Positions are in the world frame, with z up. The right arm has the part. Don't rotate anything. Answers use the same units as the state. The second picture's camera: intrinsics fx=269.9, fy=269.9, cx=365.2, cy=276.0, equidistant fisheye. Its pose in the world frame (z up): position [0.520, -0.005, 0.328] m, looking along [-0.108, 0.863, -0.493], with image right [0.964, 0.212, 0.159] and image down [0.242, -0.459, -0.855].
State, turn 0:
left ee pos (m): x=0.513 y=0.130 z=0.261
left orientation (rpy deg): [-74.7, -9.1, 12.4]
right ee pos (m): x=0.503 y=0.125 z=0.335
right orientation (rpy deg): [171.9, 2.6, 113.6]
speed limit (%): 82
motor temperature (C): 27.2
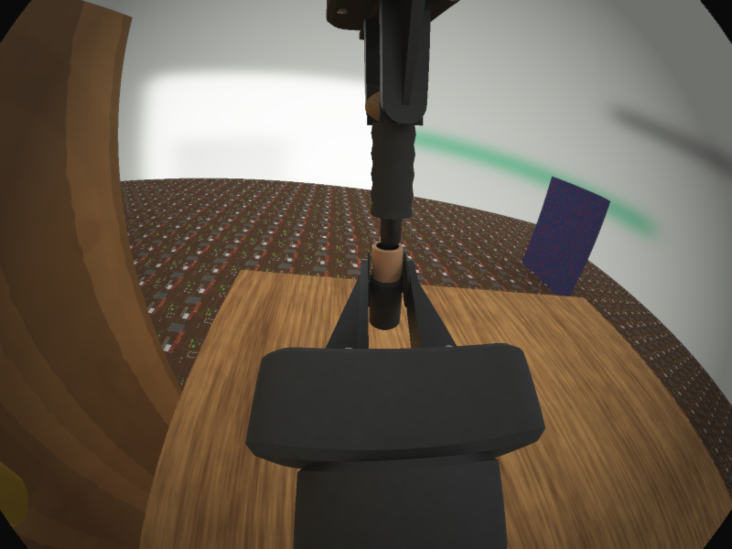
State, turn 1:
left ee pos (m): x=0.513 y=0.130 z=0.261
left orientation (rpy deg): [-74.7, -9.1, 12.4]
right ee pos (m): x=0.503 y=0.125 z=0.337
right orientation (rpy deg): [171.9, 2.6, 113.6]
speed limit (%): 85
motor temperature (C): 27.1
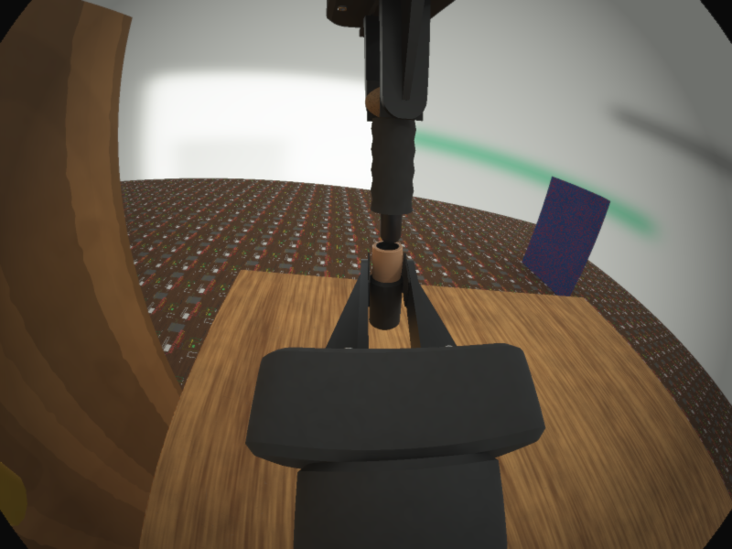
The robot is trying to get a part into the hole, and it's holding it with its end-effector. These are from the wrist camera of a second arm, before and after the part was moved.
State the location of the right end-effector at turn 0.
x=0.503 y=0.125 z=0.335
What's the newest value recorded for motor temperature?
27.1 C
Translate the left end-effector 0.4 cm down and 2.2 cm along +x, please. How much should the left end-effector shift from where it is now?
x=0.022 y=0.000 z=-0.004
